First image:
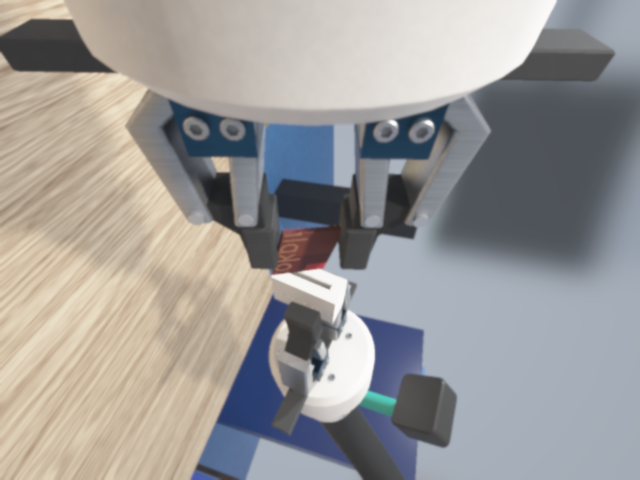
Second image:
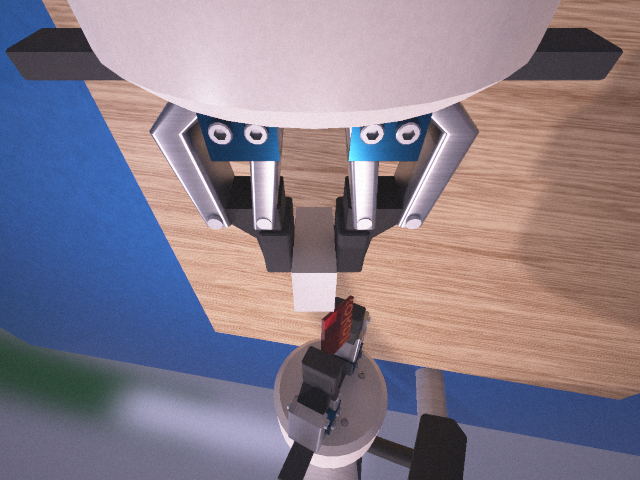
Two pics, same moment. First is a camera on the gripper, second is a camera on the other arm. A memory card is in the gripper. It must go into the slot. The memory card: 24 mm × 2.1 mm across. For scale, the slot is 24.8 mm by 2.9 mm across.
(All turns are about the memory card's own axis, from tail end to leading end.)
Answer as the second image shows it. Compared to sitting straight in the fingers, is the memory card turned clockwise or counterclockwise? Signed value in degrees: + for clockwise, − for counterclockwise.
15
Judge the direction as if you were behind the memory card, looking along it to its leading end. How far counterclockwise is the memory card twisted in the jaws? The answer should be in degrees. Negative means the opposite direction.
15
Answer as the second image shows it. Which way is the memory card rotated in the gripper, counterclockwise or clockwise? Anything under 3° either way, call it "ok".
Clockwise
